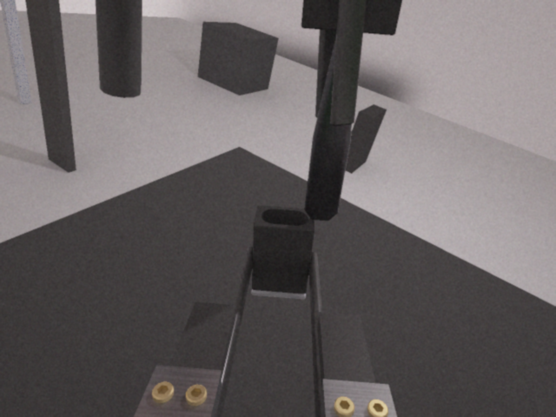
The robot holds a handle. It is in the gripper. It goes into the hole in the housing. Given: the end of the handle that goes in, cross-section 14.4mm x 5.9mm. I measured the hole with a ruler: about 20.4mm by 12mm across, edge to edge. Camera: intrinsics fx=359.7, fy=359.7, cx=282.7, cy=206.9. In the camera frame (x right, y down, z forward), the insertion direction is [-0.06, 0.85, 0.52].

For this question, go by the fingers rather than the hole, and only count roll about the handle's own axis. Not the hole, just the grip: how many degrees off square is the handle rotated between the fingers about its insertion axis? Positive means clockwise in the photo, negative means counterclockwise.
25.3°

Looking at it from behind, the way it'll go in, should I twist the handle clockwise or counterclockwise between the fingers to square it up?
counterclockwise

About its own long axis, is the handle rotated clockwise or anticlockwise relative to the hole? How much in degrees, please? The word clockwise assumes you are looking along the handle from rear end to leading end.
0.0°

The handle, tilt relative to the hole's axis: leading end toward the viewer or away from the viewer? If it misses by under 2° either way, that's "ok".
ok

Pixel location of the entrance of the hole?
(284, 217)

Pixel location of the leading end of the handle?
(319, 218)

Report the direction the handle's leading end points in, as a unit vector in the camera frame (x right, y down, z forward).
[-0.07, 0.84, 0.53]

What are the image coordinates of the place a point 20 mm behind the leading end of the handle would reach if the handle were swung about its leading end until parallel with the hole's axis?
(325, 176)

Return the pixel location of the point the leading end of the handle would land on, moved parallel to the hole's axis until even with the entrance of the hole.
(319, 219)
